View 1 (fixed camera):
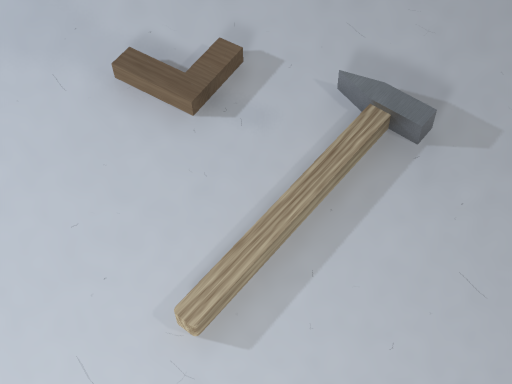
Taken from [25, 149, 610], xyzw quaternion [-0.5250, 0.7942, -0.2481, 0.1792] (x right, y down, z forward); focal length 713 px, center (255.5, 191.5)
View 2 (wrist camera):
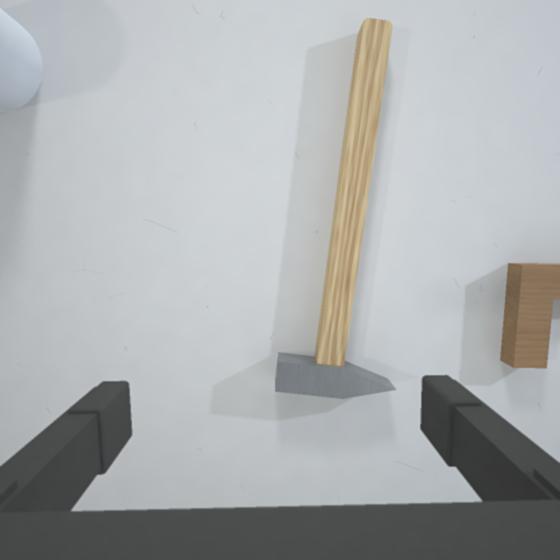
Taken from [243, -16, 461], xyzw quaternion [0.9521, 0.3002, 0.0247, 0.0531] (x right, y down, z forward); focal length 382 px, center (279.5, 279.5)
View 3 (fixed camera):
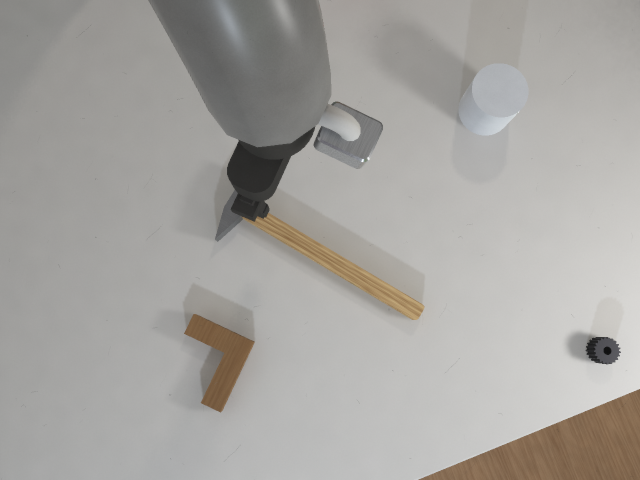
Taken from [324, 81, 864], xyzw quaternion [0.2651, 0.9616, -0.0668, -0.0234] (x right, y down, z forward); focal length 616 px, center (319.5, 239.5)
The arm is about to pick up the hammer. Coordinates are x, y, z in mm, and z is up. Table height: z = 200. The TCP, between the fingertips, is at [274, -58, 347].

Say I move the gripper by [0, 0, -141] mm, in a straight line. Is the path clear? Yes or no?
No

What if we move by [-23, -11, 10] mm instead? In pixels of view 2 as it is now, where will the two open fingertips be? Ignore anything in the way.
[28, 411] and [348, 405]
